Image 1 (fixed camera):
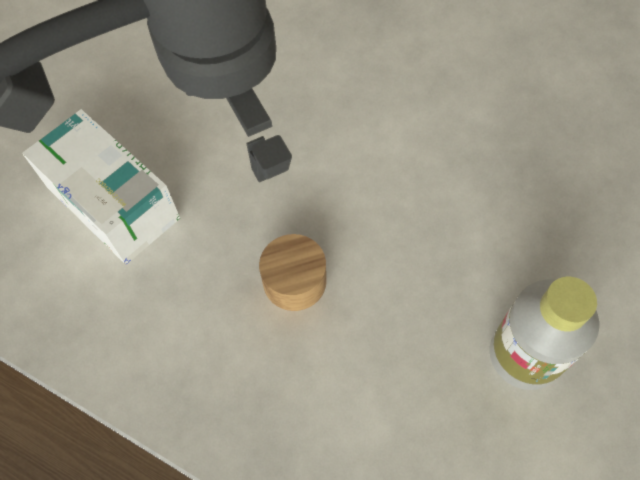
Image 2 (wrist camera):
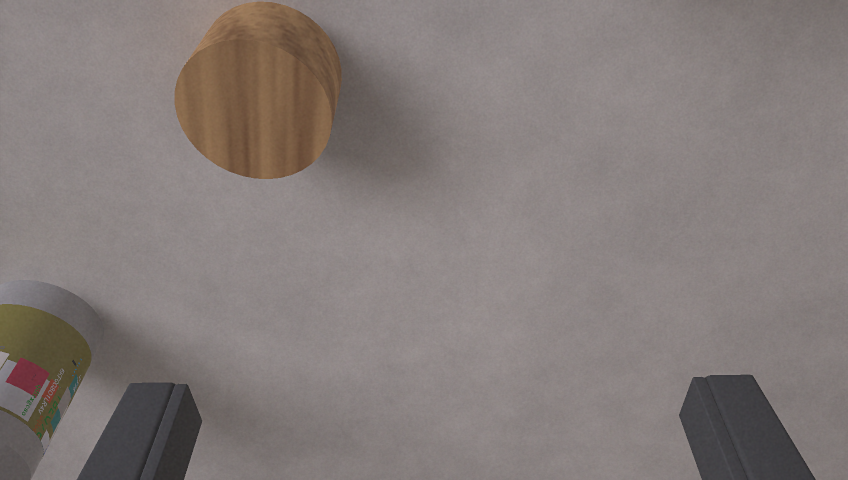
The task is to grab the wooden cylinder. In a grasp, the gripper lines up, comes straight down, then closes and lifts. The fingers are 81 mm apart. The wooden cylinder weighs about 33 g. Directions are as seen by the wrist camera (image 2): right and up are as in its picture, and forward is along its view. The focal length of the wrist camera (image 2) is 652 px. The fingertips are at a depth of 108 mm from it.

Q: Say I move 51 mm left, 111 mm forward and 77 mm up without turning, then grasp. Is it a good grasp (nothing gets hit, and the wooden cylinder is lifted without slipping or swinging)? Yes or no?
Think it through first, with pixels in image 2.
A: Open fingertips: (159, 91) and (399, 86)
Their height above the table: 8 mm
Way in: clear.
The fingers overlap it by 23 mm from their tips.
Width at the pads: 47 mm
Once gripped, the pads press on it head-on.
Weight: about 33 g
Center of mass: (263, 91), 3 mm horizontally from the middle of where it's gripped
The pads can hold that.
Answer: Yes
